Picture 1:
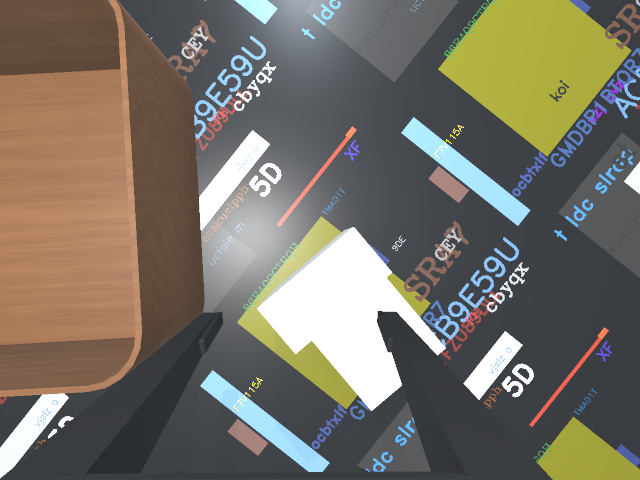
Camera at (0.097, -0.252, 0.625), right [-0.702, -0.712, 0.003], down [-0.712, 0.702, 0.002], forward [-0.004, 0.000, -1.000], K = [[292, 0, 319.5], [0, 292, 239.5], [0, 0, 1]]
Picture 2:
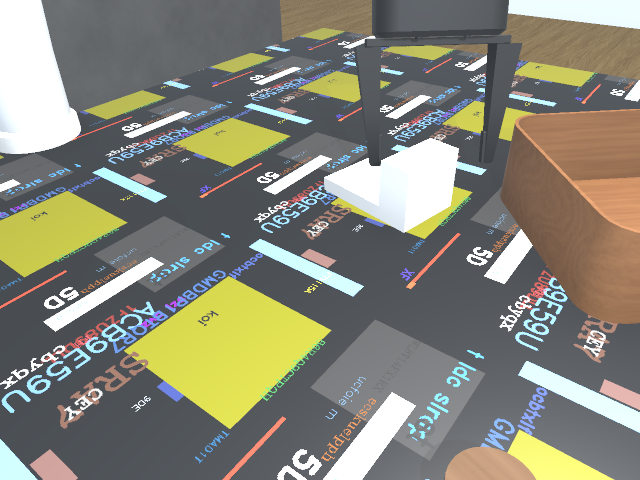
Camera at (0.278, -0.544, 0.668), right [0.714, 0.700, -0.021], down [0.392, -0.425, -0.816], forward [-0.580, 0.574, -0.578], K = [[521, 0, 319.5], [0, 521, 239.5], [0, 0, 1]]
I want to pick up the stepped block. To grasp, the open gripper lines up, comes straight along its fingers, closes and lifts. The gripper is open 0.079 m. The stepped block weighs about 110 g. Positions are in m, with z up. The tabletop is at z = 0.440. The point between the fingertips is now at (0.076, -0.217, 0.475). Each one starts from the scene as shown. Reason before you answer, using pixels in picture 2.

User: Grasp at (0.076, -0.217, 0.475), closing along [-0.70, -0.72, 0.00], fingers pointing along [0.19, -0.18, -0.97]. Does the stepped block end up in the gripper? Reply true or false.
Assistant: Open fingertips: (381, 165) and (479, 162)
Their height above the table: 0.035 m
Way in: clear.
The fingers overlap it by 0.018 m from their tips.
They meet a corner or a slope.
That's too steep for friction to hold.
Answer: false

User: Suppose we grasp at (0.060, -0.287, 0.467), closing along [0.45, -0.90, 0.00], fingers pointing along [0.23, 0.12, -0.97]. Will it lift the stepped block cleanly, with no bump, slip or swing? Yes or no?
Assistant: Open fingertips: (343, 226) and (370, 174)
Their height above the table: 0.027 m
Way in: clear.
Between the pads: nothing. They close 0.011 m to the side of it.
Answer: No

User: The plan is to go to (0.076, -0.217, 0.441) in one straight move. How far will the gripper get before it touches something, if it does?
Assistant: Path of the gripper's tip: (430, 163) to (426, 199)
Height above the table: 0.035 m to 0.001 m
After 0.023 m, a finger hits the stepped block at (378, 189).
Answer: About 0.023 m
